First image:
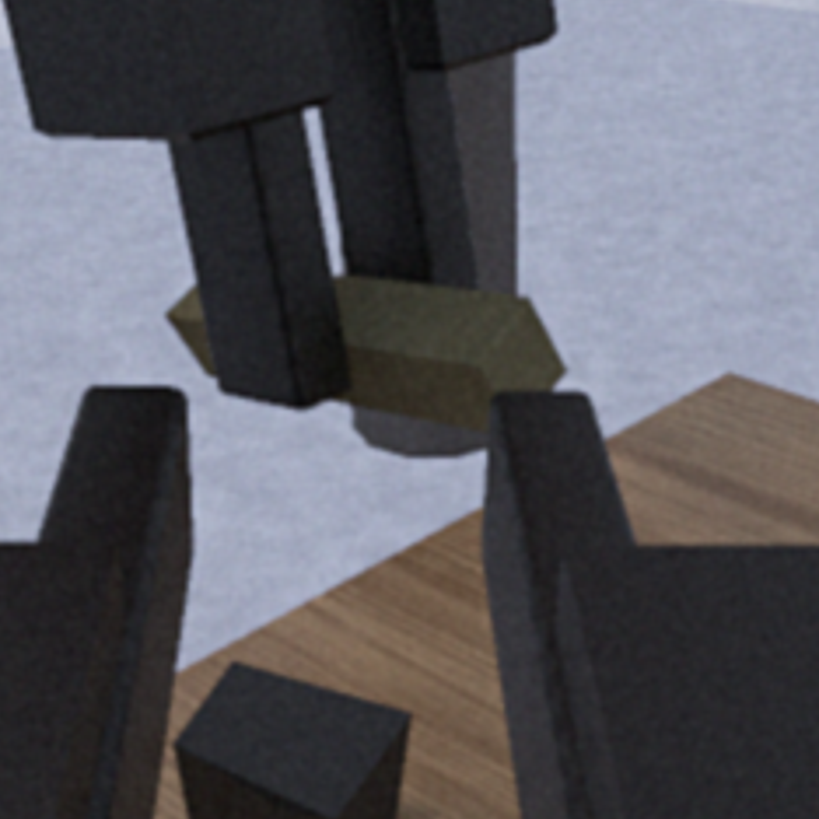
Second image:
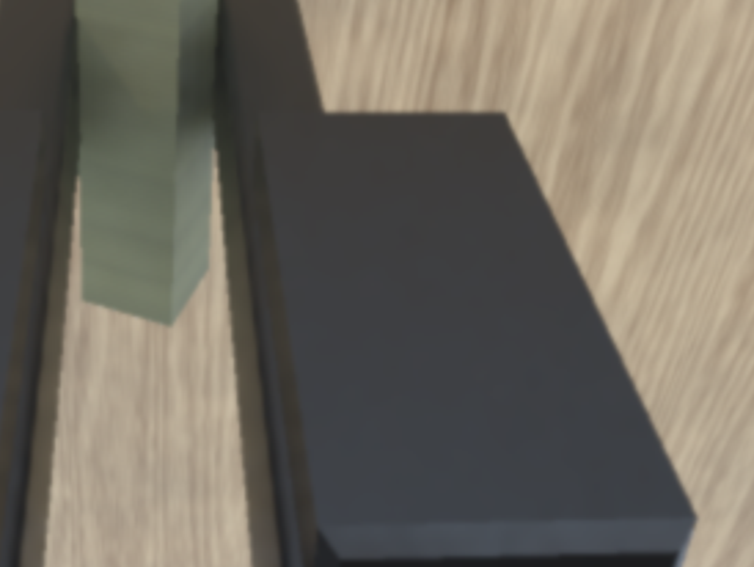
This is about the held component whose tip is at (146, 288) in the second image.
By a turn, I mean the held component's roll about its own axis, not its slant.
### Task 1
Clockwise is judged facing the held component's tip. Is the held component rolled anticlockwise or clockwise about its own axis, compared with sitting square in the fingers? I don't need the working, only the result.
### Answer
anticlockwise

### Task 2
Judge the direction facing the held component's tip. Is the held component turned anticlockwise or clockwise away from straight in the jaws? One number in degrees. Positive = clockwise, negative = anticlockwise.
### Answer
-24.4

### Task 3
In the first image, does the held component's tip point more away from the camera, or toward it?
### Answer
toward

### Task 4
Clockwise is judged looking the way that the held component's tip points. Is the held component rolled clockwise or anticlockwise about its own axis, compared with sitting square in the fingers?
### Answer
clockwise
